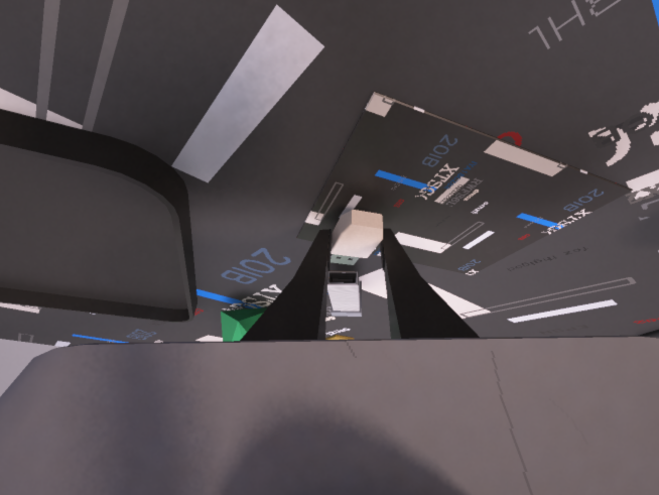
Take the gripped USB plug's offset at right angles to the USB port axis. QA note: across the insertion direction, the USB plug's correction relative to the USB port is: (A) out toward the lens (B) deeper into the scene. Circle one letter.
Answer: A
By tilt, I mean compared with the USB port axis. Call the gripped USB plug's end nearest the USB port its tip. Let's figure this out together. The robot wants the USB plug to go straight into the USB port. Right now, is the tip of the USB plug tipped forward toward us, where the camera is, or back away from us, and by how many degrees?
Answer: Back away from us, 3 degrees.
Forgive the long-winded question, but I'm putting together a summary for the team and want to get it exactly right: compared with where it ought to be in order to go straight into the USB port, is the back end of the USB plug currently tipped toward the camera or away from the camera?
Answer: Toward
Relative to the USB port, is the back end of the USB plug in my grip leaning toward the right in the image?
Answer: Yes
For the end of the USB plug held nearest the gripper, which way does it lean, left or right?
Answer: right
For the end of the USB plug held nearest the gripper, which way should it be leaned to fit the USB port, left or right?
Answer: left
